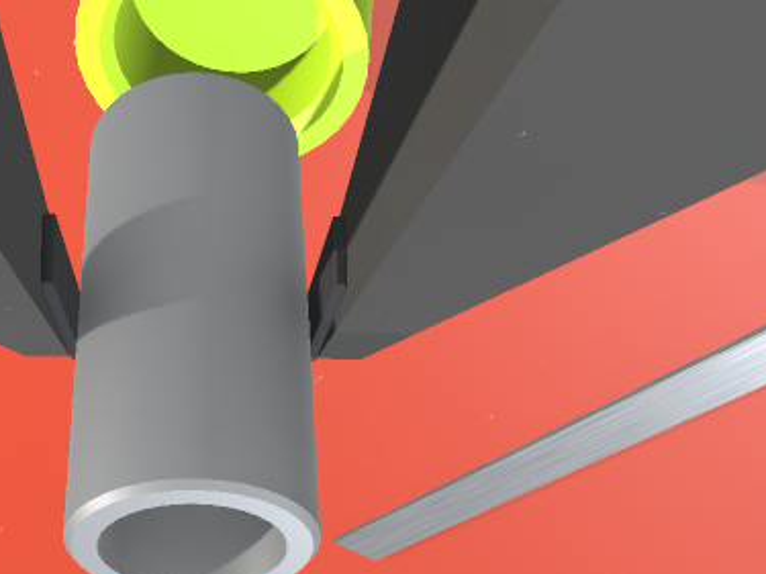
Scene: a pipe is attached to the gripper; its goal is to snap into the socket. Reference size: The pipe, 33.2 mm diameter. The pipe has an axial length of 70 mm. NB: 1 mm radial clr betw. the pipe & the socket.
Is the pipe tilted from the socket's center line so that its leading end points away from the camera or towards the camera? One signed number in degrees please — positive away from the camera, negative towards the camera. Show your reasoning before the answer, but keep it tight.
If it were straight, the pipe would be seen about 45° from end-on
It's seen about 44° from end-on
Its rear end leans 45 - 44 = 1° towards the camera, so its leading end points away from the camera
Answer: 1
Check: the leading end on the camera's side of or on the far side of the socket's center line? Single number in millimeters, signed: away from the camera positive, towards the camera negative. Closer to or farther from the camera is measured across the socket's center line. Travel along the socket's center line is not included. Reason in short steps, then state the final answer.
Leading end at [194, 157], socket at [220, 60]
Gap along the axis ≈ 14.4 mm
Pushed straight in, it lands at [205, 94]
Its miss has a component of 36.5 px away from the camera
Scale that way ≈ 4.92 px/mm
Offset = 36.5 / 4.92 = 7.4 mm
Answer: 7.4
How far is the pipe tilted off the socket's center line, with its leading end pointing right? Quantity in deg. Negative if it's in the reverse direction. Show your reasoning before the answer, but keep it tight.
Leading end at [194, 157]
50 mm back along its center line: [193, 420]
If it were straight, that would be at [149, 418]
The difference has a component of 43.5 px right
At about 7.27 px/mm, that's 43.5 / 7.27 = 6.0 mm
Its rear end leans asin(6.0 / 50) = 7° that way, so its leading end points left
Answer: -7
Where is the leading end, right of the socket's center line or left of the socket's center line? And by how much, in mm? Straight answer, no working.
1.4 mm left
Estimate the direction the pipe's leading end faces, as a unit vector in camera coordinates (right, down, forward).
[0.00, -0.87, 0.49]
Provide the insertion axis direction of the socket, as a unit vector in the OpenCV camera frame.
[0.12, -0.86, 0.49]
